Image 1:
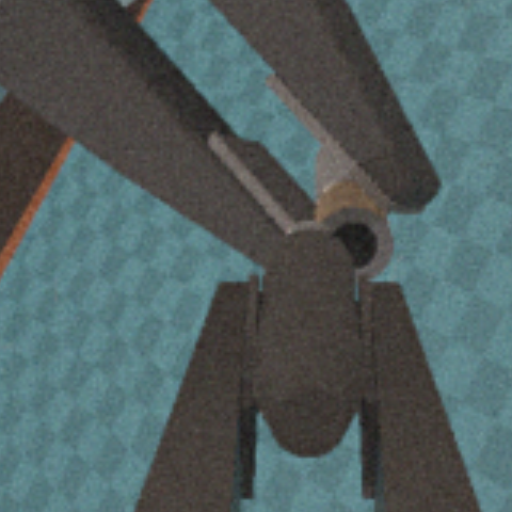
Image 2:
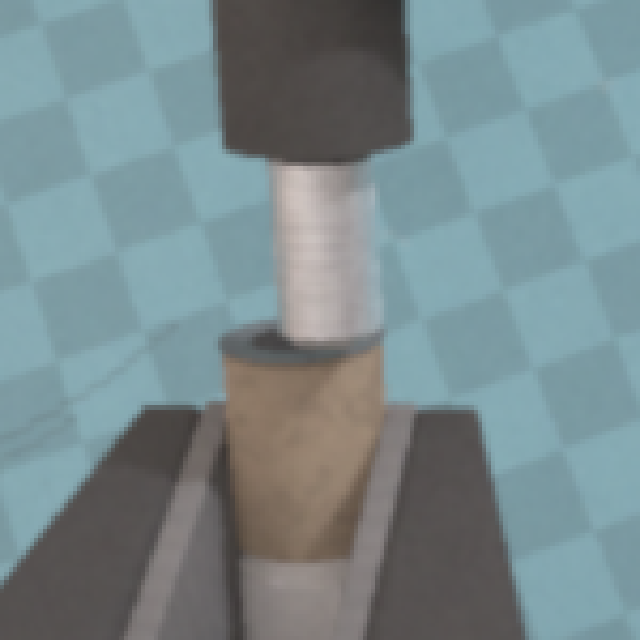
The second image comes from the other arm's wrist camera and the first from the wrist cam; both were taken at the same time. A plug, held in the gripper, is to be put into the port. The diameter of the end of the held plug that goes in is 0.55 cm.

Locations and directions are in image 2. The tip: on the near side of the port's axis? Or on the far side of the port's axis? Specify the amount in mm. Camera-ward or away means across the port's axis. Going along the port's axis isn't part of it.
Near side, 5 mm
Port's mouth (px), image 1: [353, 245]
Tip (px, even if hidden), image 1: [309, 240]
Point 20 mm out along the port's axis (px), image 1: [359, 308]
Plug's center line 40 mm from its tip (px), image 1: [308, 385]
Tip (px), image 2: [332, 340]
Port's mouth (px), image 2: [302, 338]
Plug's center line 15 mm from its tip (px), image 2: [314, 66]
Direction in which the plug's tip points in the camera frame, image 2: [0.00, 0.96, 0.28]
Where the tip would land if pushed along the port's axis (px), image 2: [333, 362]
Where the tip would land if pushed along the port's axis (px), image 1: [309, 237]
